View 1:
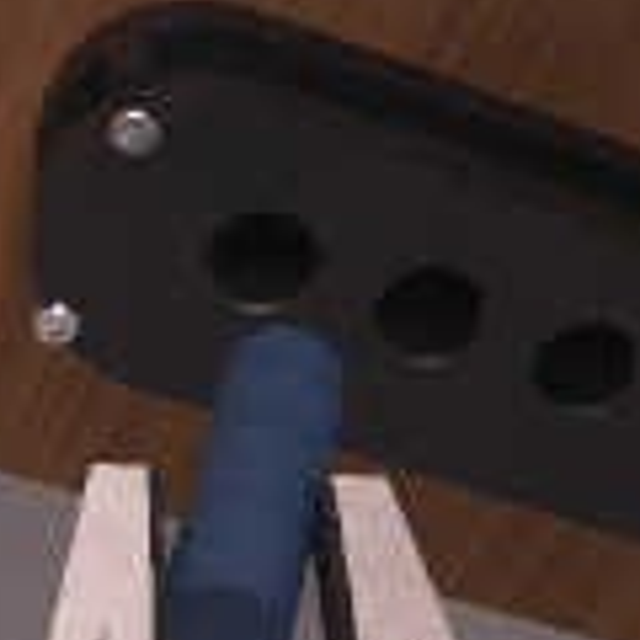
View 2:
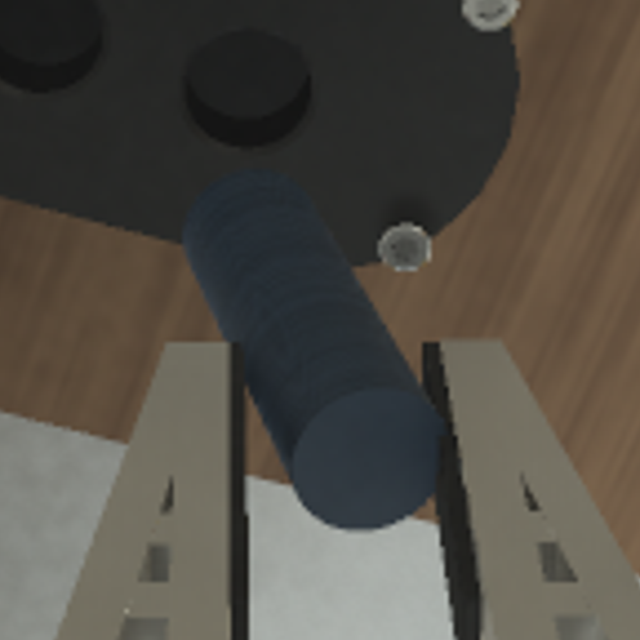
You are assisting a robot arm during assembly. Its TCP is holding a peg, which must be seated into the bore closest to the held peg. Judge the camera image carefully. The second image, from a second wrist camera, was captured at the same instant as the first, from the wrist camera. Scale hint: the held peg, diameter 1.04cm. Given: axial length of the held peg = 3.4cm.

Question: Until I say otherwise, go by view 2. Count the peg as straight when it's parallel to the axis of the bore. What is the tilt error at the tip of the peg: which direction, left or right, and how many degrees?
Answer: Left, 12°

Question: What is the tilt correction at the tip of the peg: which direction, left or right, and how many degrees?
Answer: Right, 12°

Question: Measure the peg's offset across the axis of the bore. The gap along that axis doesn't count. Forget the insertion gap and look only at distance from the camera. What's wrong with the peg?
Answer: Too far from the camera.
